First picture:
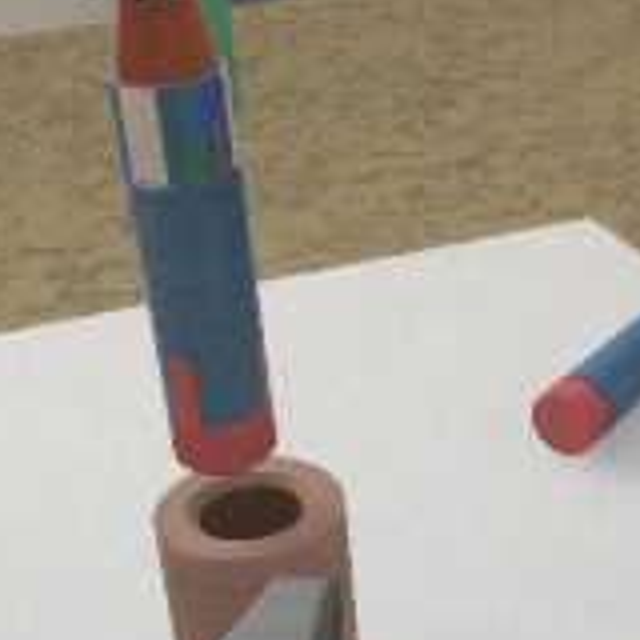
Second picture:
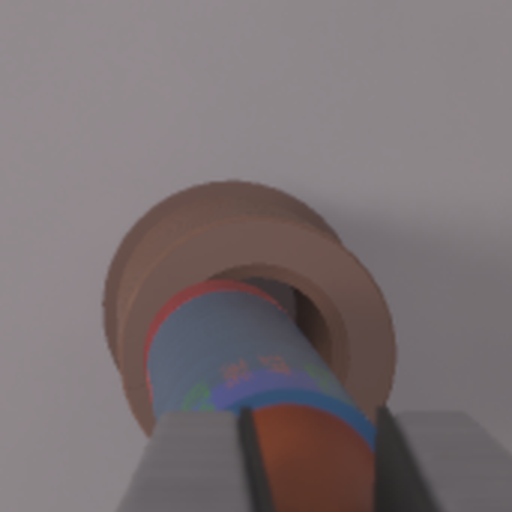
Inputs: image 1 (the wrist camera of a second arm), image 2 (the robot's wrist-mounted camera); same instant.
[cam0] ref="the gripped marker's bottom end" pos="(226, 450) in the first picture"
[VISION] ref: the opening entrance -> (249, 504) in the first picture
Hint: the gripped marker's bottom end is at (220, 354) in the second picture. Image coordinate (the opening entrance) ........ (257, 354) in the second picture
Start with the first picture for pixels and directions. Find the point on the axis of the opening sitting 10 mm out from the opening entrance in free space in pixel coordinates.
(241, 451)
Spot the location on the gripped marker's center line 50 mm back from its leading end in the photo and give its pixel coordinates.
(181, 158)
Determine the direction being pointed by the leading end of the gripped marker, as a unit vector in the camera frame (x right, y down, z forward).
[0.07, 0.85, 0.52]
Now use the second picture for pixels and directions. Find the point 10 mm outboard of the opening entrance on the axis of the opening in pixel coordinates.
(265, 367)
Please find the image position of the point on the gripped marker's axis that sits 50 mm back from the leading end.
(269, 459)
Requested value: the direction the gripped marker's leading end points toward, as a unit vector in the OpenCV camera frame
[-0.01, -0.09, 1.00]
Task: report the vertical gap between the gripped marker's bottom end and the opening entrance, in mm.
8.2 mm
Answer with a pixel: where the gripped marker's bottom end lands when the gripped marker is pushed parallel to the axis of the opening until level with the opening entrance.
(216, 344)
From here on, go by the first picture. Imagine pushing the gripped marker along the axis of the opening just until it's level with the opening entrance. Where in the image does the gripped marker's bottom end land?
(232, 493)
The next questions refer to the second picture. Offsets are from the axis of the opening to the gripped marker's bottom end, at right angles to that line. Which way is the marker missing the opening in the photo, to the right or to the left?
It's missing it to the left.
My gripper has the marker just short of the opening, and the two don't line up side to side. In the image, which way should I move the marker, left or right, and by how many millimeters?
Right, 4.7 mm
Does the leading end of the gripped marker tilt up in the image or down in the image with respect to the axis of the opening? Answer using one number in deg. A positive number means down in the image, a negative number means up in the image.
-1.9
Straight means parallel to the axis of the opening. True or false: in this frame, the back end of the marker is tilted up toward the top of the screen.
False
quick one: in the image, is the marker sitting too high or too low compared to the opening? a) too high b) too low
a
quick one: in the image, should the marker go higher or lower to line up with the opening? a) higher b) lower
b
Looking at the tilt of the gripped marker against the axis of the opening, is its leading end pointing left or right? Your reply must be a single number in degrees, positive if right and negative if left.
-1.2
